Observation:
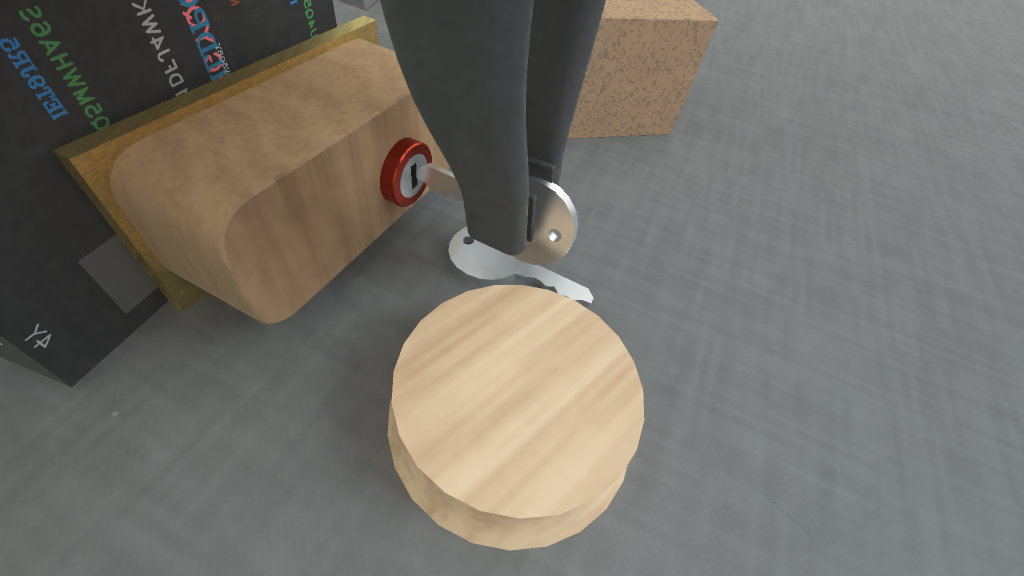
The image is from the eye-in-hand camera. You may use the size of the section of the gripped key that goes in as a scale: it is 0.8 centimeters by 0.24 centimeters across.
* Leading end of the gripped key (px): (418, 172)
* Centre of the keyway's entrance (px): (414, 176)
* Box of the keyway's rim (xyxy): [410, 162, 417, 189]
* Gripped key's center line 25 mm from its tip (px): (489, 203)
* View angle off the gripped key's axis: 60.9 degrees
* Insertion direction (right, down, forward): [-0.88, -0.42, 0.22]
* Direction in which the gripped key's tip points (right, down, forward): [-0.88, -0.42, 0.22]
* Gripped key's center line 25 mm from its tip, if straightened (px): (489, 202)
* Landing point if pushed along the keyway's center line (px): (416, 171)

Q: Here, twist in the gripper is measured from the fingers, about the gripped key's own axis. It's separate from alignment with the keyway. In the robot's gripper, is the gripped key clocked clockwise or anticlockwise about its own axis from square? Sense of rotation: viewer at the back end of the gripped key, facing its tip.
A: Clockwise

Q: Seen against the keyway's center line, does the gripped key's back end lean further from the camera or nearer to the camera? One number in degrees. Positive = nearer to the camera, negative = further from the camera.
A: 0.3

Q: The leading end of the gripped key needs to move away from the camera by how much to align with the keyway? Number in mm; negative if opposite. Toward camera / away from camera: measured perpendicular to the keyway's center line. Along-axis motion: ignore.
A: 0

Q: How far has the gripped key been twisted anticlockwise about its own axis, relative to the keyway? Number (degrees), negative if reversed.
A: -10.2

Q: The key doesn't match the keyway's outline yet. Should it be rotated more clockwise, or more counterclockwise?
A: It should be rotated more counterclockwise.

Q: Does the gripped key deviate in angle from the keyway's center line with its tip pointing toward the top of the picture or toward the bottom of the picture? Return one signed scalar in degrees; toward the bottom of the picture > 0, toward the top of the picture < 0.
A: -0.3
